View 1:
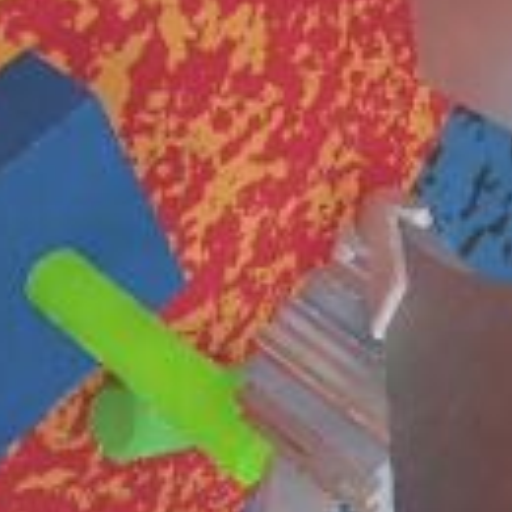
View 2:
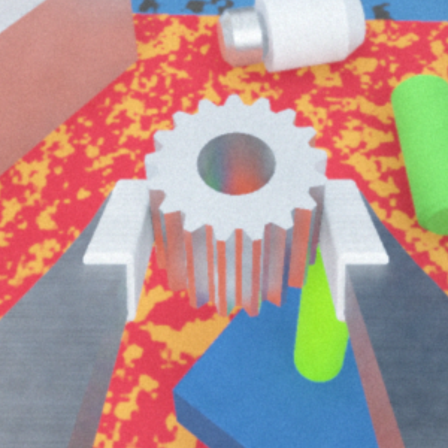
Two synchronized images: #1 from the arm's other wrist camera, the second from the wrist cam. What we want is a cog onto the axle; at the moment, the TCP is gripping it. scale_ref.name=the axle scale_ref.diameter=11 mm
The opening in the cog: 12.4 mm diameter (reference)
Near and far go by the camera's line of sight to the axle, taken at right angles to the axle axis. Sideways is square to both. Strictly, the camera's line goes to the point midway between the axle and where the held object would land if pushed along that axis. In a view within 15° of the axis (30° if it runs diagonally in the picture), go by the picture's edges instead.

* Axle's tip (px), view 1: [264, 452]
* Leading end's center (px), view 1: [310, 343]
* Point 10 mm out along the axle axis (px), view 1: [313, 493]
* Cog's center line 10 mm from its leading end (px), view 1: [363, 382]
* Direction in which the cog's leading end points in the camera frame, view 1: [-0.73, -0.47, 0.49]
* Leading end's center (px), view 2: [236, 244]
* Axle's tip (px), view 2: [339, 233]
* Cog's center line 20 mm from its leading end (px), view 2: [236, 176]
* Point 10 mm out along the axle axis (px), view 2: [345, 201]
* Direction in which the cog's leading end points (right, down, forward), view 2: [0.00, 0.66, 0.75]
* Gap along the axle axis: 0.2 mm
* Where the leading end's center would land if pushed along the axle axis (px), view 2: [236, 244]
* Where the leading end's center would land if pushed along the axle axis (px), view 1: [310, 343]

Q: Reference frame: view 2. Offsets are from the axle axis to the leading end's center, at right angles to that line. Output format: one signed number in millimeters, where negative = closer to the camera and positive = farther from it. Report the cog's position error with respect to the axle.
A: -4.3

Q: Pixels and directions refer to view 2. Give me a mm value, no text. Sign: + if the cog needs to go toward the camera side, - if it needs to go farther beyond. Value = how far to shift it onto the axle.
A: -4.3
